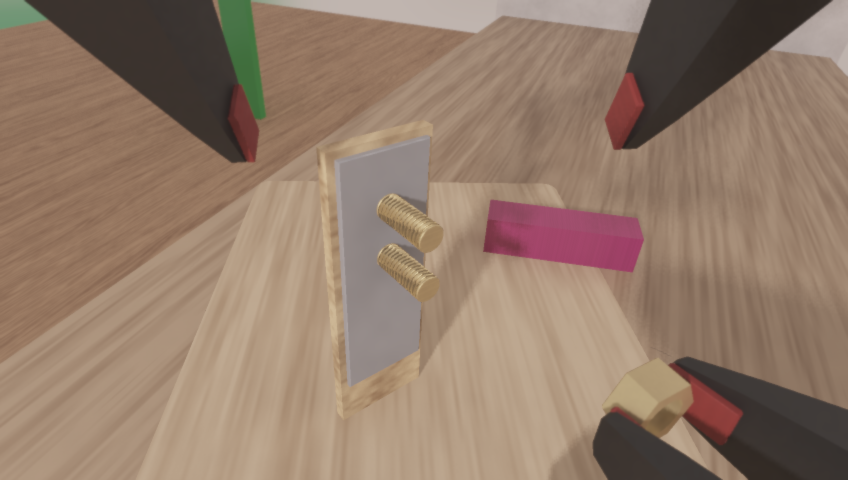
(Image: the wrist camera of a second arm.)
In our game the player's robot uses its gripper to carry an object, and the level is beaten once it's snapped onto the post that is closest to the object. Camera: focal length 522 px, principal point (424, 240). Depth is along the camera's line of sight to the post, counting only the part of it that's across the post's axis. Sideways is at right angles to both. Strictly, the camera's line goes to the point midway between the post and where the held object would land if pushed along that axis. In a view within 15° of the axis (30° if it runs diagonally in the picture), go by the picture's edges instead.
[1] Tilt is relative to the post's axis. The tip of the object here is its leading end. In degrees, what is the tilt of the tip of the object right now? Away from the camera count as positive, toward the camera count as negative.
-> +7°

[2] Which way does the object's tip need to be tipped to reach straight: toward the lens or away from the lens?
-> Toward the lens, by 7°.

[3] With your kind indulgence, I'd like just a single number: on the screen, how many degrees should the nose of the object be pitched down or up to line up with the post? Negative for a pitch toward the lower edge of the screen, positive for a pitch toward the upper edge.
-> -7°

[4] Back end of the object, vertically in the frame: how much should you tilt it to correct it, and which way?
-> 7°, up
